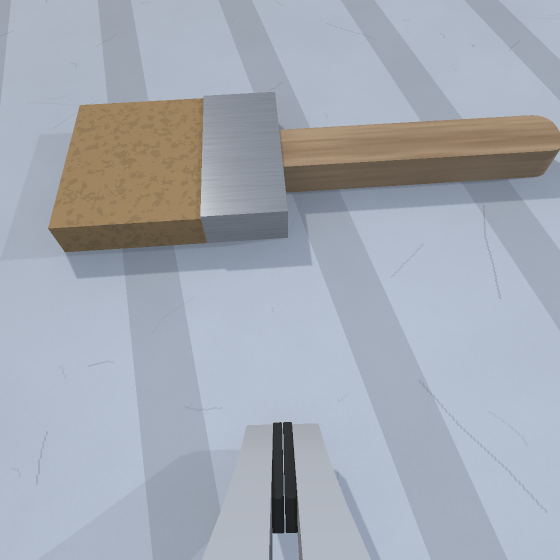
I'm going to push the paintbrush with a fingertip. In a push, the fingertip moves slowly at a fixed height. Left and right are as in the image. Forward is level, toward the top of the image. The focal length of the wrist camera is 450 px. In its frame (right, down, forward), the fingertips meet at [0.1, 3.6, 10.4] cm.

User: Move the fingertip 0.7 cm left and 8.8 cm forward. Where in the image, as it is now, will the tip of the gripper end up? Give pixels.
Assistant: [260, 167]

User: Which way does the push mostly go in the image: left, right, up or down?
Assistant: up

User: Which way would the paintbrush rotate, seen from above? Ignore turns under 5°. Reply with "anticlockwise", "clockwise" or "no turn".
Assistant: no turn
